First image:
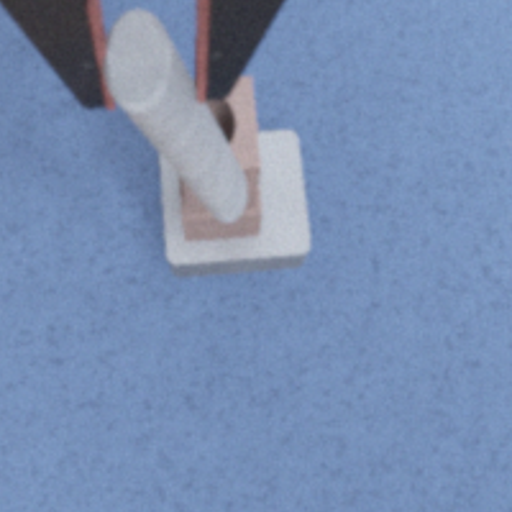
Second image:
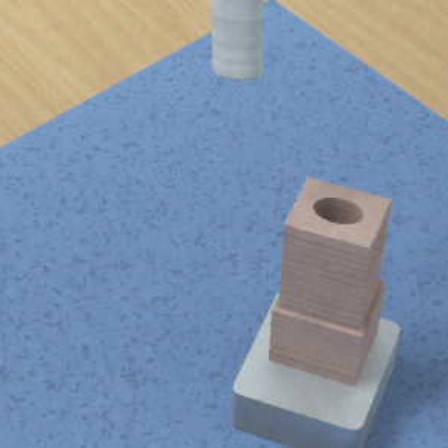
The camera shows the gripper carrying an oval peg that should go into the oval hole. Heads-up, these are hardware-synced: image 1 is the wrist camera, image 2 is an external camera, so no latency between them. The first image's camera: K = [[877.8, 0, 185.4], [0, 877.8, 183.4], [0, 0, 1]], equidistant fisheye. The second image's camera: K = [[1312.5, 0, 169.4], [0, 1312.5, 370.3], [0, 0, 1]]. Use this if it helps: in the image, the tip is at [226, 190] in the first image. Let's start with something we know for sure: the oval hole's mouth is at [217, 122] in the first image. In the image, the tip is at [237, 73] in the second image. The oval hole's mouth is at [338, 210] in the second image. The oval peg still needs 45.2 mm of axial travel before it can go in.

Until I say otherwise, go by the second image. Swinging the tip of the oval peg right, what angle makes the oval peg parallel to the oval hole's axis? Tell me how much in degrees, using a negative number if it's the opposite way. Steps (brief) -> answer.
Tip at [237, 73]
20 mm back along its center line: [237, 12]
If it were straight, that would be at [238, 19]
The difference has a component of 2.1 px left
At about 3.42 px/mm, that's 2.1 / 3.42 = 0.6 mm
Its top leans asin(0.6 / 20) = 2° that way, so its tip points right
=> -2
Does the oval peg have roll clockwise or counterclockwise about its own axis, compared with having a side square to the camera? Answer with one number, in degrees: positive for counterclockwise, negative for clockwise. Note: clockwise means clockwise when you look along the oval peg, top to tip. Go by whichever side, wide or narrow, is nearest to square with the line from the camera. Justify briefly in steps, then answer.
Across its tip, its midline runs from [216, 69] to [258, 77]
Square to the camera, that would run from [214, 73] to [259, 73]
So it's rolled about 21° clockwise
=> -21
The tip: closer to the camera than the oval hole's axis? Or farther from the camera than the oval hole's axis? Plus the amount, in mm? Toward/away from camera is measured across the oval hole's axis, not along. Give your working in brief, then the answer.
The second image: tip at [237, 73], oval hole at [338, 210]
The first image: tip at [226, 190], oval hole at [217, 122]
Let g be the gap along the axis, d the offset away from the second image's camera, and s the offset to the right in the second image
s ≈ -34.3 mm
In the second image it looks 38.3 mm out along the axis: 0.7 g + 0.71 d + 0.04 s = 38.3
In the first image it looks 1.8 mm across the axis (right is positive): -0.94 d - 0.35 s = 1.8
Solving: g = 45.7 mm, d = 10.9 mm
=> farther, 10.9 mm
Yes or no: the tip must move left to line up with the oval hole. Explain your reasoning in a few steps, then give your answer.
Tip at [237, 73], oval hole at [338, 210]
Gap along the axis ≈ 45.2 mm
Pushed straight in, it lands at [234, 181]
Its miss has a component of 105.1 px left
Scale that way ≈ 3.07 px/mm
Offset = 105.1 / 3.07 = 34.2 mm
=> no
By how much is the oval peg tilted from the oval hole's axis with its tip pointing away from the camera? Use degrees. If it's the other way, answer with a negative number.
-10
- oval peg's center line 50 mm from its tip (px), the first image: [183, 128]
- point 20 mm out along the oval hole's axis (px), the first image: [216, 94]
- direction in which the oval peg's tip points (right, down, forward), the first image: [0.19, 0.23, 0.95]
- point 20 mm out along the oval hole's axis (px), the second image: [343, 165]
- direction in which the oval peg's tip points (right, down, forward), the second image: [0.04, 0.74, 0.67]
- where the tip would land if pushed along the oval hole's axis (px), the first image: [225, 241]
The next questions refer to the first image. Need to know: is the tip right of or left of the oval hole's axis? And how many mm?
right, 2.2 mm
